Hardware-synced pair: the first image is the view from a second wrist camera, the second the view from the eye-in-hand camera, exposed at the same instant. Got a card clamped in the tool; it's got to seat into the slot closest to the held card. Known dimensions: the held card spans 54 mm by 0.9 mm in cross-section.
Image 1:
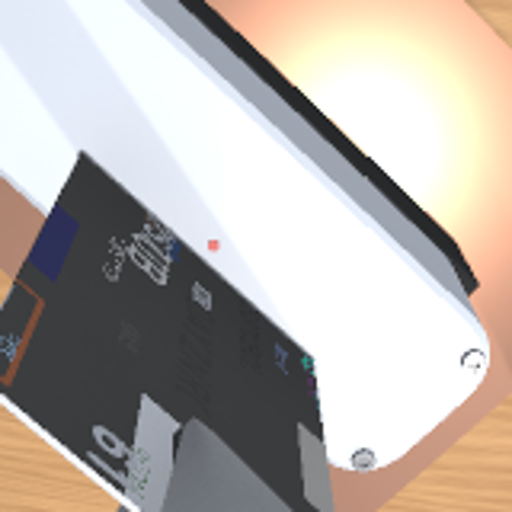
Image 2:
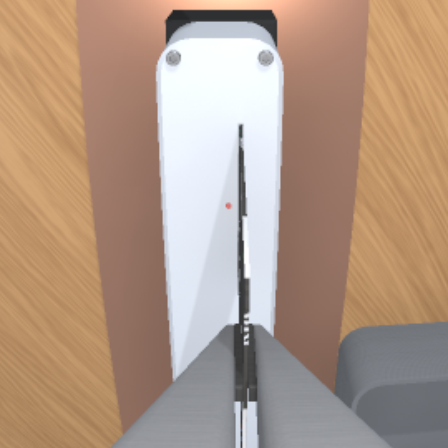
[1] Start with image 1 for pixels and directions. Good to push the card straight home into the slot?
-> Yes. It's lined up and straight, so slide it straight in.
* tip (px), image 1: (199,261)
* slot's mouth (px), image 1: (198,260)
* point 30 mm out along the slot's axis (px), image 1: (191,328)
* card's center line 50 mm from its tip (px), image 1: (187,389)
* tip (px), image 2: (240,205)
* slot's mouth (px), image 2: (240,205)
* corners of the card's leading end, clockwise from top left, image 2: (239,129), (242,129), (240,273), (238,273)
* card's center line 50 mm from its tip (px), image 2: (242,292)
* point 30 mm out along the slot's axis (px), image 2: (241,252)
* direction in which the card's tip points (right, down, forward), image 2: [0.00, -0.41, 0.91]
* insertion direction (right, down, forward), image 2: [0.00, -0.41, 0.91]
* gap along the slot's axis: 0.0002 m
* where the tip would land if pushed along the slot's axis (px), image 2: (240,205)
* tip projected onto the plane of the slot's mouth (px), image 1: (199,260)
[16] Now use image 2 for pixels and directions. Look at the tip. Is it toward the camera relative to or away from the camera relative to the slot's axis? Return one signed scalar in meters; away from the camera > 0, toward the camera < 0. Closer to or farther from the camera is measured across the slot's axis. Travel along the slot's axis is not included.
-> -0.0002
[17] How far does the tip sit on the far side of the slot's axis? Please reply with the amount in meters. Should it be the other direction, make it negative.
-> -0.0002
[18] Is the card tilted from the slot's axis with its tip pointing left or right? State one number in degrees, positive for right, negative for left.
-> 0
